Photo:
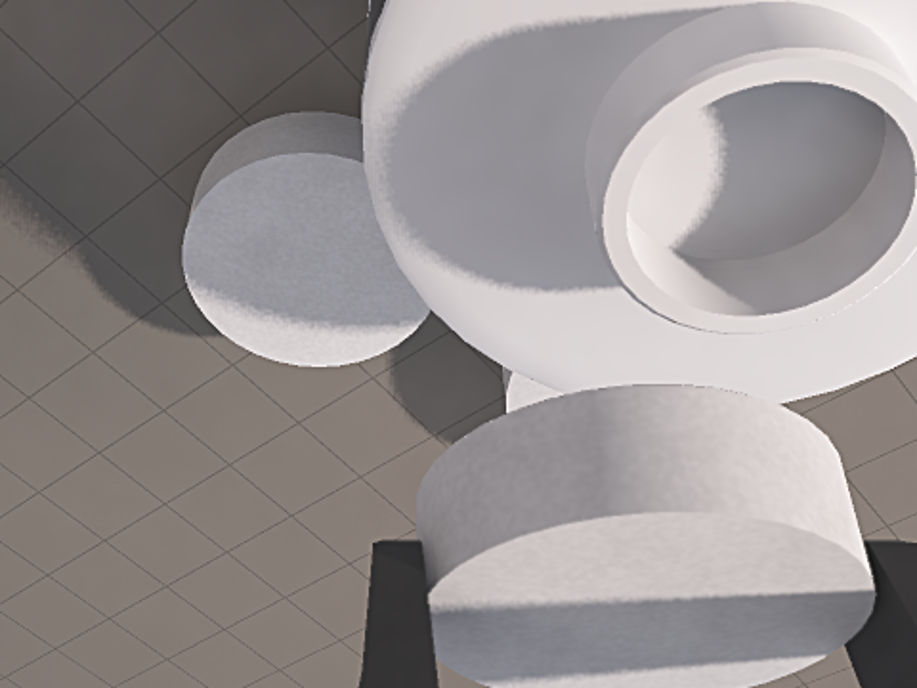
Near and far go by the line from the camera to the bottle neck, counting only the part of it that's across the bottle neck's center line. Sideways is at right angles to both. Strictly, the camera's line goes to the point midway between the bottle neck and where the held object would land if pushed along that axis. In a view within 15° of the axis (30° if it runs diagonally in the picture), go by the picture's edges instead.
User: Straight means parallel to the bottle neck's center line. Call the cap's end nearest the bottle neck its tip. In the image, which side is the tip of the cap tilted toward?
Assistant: Right
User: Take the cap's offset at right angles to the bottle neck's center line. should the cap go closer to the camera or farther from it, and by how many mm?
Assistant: closer to the camera, 10.1 mm
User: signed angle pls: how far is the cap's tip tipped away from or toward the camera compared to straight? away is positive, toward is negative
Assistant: -13°
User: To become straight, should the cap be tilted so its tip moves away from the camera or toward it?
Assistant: It should be tilted so its tip moves away from the camera.
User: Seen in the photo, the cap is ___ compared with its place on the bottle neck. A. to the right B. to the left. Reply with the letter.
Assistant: B
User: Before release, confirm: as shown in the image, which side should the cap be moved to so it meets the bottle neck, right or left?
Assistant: Right
